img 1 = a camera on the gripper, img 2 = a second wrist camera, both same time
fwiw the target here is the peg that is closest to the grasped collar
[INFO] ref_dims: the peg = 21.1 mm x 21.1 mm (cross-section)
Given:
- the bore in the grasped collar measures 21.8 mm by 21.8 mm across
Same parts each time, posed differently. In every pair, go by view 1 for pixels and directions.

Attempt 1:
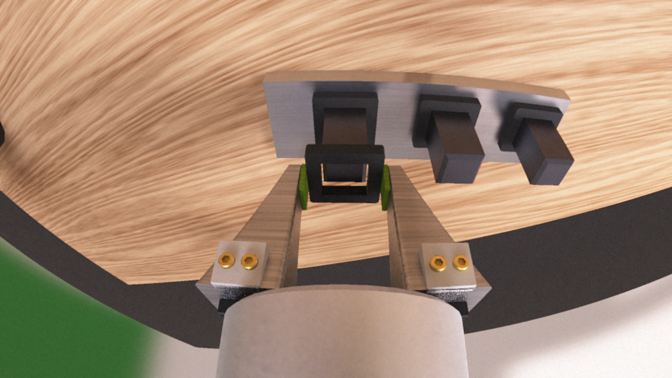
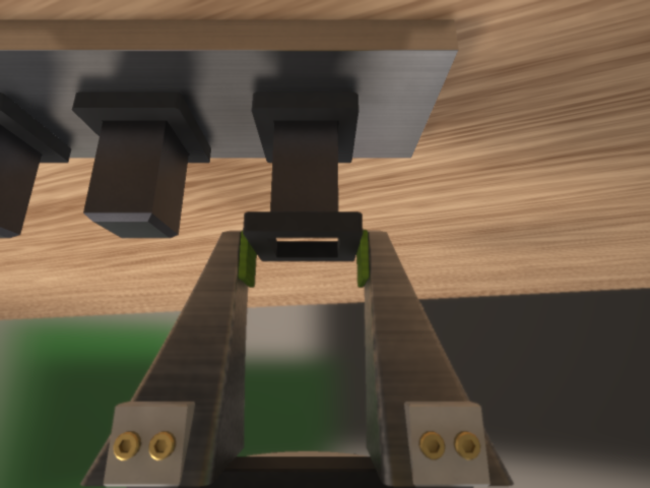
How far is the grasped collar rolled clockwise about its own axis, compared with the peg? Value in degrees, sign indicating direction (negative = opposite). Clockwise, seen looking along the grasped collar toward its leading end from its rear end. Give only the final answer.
0
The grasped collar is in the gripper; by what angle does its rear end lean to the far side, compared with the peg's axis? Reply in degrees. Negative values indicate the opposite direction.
0
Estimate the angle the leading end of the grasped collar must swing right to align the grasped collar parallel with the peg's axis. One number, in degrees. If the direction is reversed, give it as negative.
0
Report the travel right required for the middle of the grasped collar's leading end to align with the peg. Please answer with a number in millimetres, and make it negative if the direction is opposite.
0.0
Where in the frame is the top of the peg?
[344, 170]
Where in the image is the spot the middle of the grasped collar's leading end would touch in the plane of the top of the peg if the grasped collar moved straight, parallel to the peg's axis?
[344, 170]

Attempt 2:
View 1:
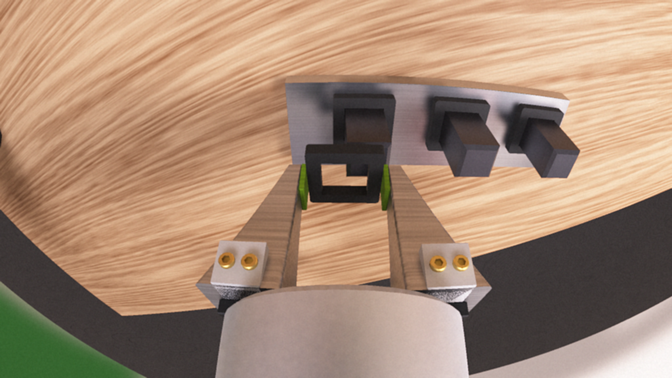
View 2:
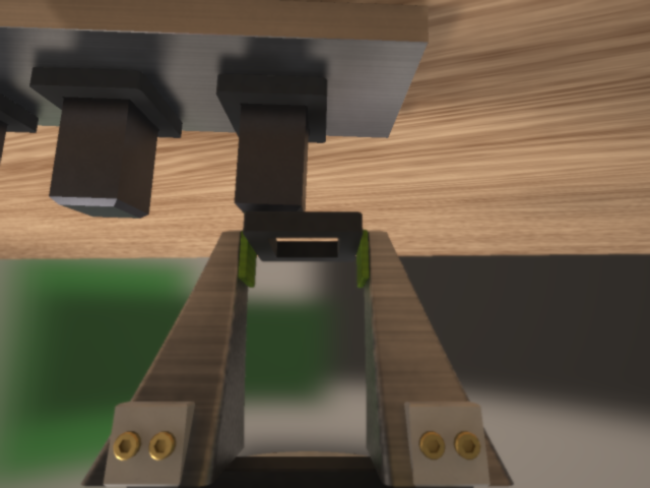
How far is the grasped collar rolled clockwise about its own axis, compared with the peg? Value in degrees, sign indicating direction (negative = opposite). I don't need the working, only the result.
-1
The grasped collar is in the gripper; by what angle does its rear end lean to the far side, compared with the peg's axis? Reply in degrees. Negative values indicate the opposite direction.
+8
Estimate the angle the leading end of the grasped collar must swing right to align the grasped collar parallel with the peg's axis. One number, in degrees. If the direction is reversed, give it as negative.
-3
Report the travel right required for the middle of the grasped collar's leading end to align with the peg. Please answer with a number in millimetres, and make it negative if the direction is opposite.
+11.7
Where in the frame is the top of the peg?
[368, 162]
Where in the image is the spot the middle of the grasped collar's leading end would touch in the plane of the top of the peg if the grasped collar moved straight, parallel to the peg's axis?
[344, 164]

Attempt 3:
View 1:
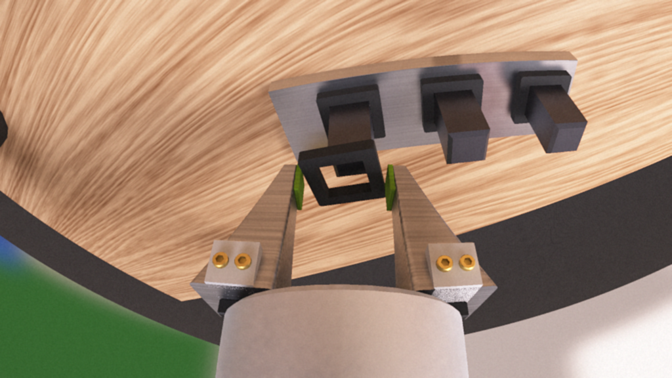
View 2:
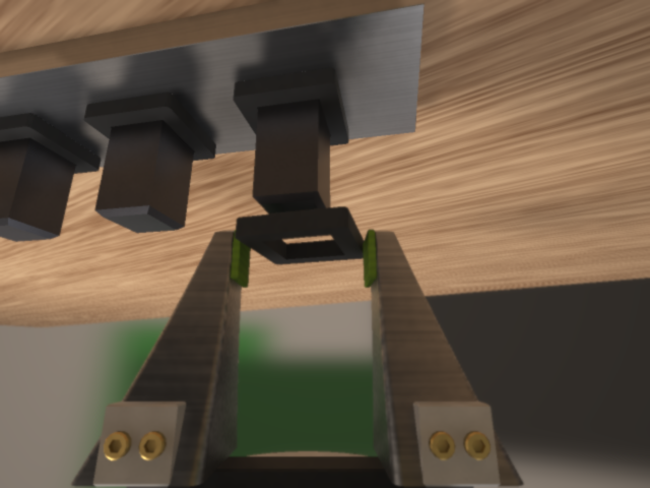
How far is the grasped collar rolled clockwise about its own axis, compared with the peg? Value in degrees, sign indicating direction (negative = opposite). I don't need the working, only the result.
-3
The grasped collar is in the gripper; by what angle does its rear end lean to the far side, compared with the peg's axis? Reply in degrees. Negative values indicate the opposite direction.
+1
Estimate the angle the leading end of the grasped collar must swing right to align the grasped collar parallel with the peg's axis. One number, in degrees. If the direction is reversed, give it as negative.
0
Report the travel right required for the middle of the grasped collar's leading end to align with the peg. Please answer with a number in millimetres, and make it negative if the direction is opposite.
+4.2
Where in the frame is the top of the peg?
[353, 163]
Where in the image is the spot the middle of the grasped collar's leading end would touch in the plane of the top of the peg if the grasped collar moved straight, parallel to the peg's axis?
[344, 161]

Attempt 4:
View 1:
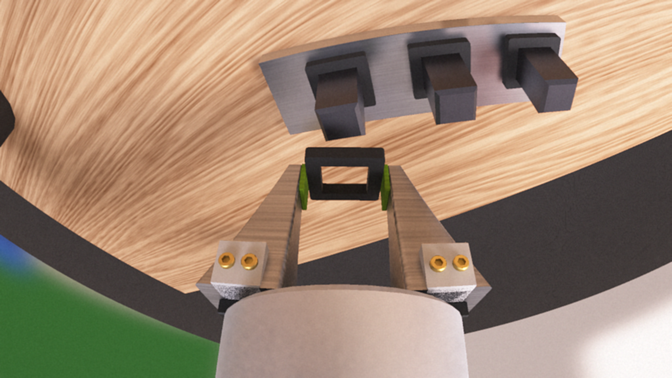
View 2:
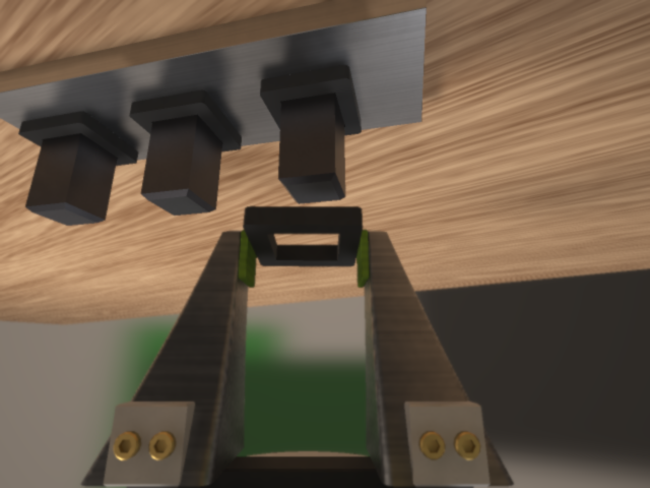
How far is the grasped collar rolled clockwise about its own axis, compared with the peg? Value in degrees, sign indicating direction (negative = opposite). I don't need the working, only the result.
+13
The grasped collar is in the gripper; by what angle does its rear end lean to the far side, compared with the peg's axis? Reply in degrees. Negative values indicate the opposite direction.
+6
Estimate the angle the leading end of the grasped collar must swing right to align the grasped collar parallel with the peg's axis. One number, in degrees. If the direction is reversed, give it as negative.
0
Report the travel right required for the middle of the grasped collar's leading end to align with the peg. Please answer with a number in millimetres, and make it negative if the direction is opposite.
-2.2
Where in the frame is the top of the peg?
[340, 125]
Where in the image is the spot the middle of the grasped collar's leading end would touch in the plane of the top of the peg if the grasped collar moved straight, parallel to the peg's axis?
[344, 142]

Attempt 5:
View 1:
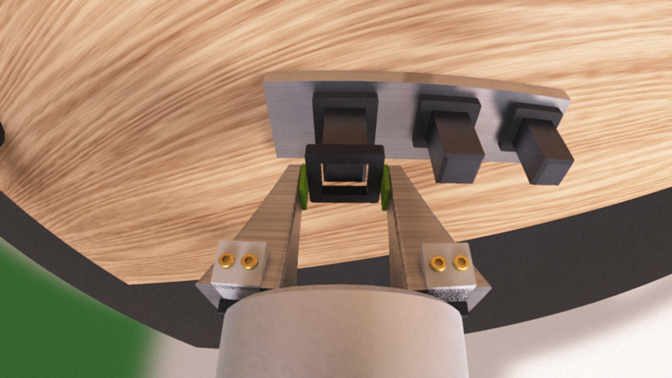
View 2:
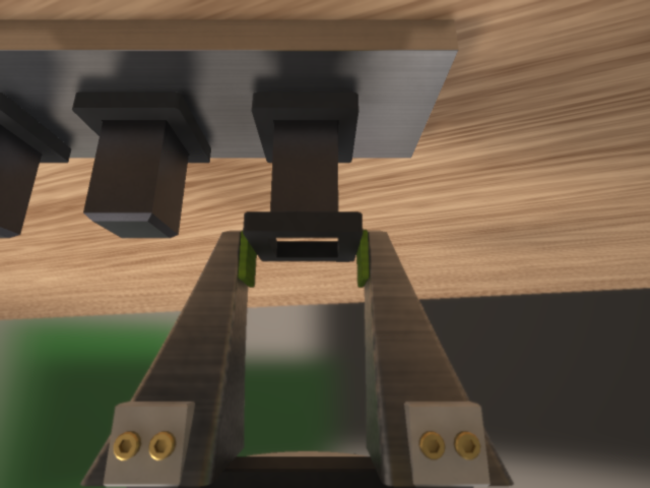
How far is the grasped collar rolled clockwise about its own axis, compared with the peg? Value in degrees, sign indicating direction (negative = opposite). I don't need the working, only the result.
0
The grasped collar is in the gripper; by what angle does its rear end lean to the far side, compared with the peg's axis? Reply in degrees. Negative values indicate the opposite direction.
0
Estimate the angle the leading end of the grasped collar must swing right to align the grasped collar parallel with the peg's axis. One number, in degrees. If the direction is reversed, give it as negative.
0
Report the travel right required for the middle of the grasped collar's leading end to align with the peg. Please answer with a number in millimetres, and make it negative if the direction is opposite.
0.0
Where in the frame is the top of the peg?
[344, 170]
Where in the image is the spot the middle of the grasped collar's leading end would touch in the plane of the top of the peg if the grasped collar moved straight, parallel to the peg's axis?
[344, 170]
